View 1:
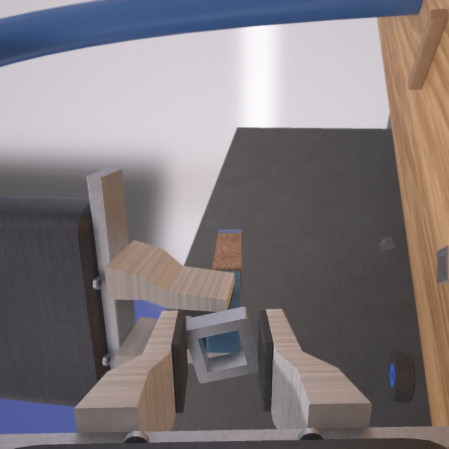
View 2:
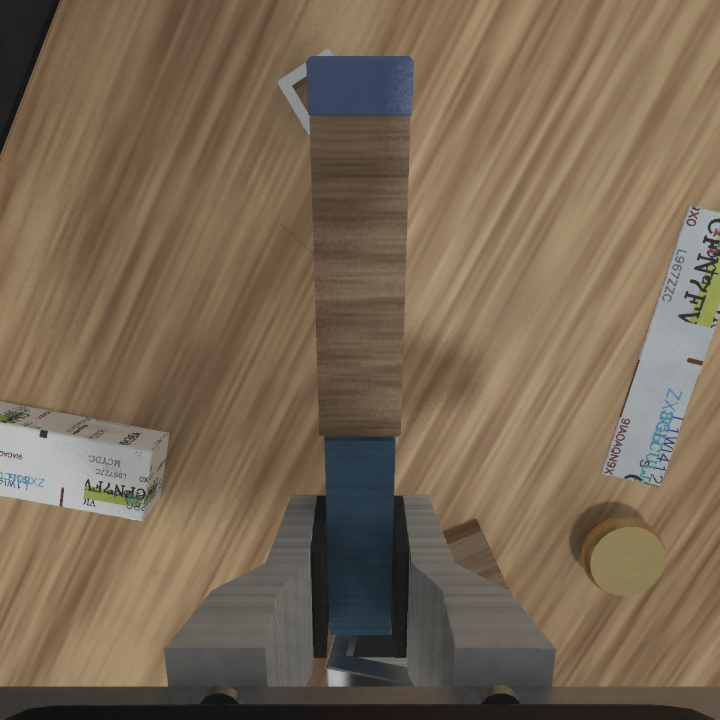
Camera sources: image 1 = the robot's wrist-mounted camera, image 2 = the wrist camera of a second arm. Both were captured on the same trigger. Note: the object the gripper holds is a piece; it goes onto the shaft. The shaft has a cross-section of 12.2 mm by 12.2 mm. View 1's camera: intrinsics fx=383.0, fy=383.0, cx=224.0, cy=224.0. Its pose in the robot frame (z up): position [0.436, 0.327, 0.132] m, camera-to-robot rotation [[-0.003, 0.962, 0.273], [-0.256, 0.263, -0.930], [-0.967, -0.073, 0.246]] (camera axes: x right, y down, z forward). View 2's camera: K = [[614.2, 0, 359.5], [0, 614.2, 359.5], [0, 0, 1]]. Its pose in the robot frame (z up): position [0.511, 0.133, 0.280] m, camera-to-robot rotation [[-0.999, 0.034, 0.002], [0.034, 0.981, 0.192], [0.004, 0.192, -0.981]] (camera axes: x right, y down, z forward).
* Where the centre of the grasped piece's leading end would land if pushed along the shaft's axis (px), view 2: (383,614)
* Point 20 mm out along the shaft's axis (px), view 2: (360,681)
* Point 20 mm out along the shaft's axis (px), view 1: (220,378)
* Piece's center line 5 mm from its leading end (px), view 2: (382,650)
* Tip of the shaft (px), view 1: (222,340)
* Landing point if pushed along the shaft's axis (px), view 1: (223,328)
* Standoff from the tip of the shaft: 6 mm
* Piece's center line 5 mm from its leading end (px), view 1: (222,347)
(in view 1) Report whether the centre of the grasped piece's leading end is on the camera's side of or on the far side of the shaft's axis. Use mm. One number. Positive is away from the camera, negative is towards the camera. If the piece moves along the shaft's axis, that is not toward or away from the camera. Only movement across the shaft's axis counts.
-5
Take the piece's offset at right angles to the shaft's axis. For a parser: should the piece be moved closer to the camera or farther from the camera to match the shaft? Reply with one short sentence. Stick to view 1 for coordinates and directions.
It should be moved farther from the camera.
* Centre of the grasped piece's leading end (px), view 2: (383,634)
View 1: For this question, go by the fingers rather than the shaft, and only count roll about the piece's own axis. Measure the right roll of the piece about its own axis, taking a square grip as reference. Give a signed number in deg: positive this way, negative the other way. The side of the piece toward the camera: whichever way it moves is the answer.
-12
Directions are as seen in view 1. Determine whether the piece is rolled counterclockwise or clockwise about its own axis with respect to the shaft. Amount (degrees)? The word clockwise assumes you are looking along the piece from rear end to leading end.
Counterclockwise, 12°
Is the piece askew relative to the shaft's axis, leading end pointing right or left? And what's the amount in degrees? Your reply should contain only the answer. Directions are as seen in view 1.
Left, 3°
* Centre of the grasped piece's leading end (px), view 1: (222,338)
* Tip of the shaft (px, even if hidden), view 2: (360,614)
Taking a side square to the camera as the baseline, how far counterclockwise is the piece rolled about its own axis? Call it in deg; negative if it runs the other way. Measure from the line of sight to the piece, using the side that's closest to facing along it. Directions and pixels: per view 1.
12
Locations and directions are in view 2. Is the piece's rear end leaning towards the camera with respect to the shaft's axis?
No
